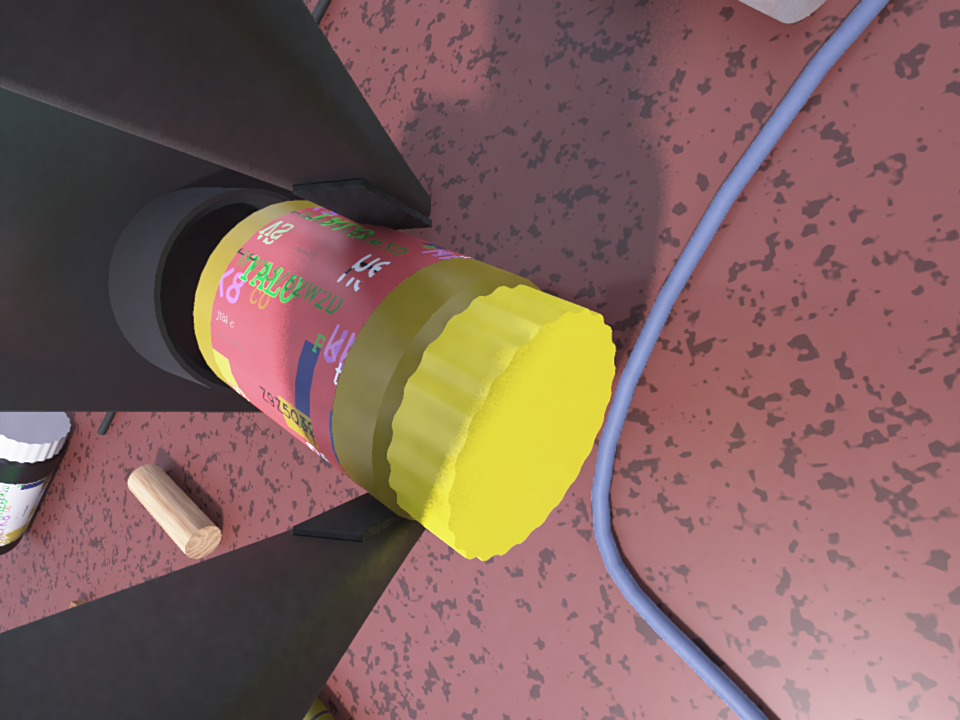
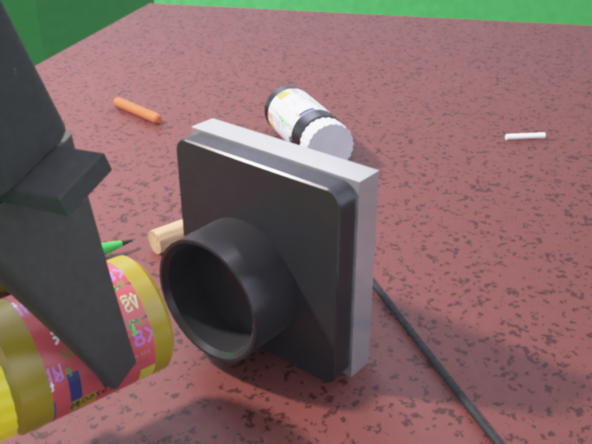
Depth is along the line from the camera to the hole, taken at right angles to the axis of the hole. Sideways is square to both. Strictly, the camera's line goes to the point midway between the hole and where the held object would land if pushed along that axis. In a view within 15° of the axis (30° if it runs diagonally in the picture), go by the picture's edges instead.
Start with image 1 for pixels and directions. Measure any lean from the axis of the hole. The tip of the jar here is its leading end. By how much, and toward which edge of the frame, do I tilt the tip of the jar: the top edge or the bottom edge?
11.3° toward the bottom edge

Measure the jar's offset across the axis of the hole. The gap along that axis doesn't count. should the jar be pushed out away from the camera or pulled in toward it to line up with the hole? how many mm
pushed out away from the camera, 12.6 mm
